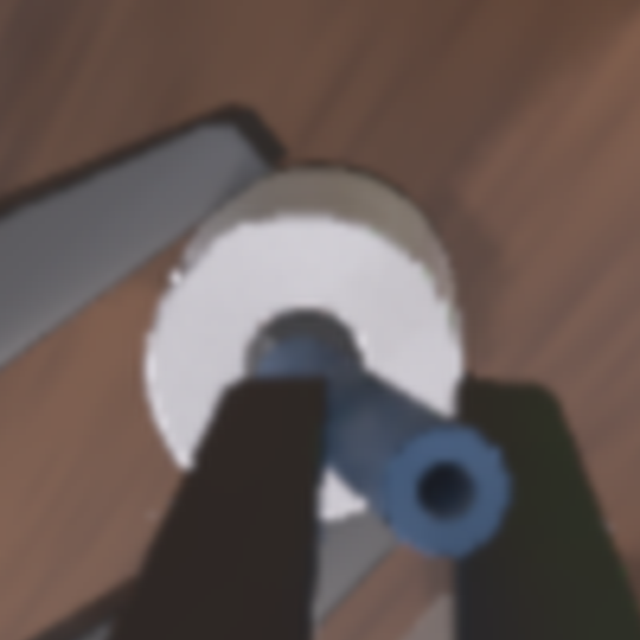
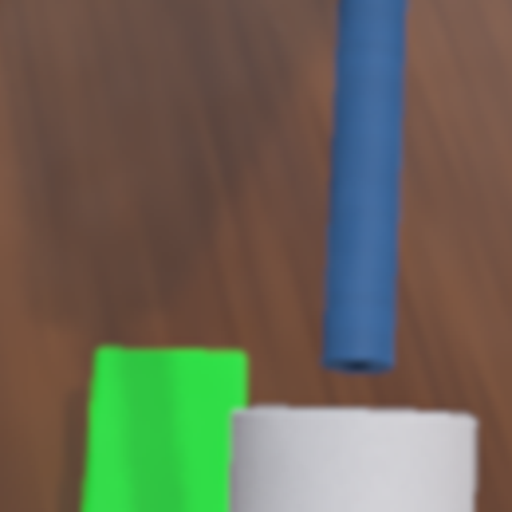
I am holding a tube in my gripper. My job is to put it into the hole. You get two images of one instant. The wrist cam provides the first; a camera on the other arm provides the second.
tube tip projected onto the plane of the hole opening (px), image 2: (356, 413)

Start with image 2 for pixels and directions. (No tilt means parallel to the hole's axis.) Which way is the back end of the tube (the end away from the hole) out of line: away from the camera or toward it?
Away from the camera

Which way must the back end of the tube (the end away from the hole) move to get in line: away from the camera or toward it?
Toward it
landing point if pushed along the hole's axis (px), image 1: (304, 371)
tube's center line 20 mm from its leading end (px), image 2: (366, 151)
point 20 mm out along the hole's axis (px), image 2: (361, 189)
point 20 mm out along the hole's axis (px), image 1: (294, 426)
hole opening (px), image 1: (304, 368)
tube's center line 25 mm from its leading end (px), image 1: (348, 417)
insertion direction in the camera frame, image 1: [-0.10, -0.09, 0.99]
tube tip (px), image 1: (302, 382)
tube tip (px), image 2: (357, 366)
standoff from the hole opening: 4.2 mm
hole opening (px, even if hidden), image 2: (354, 413)
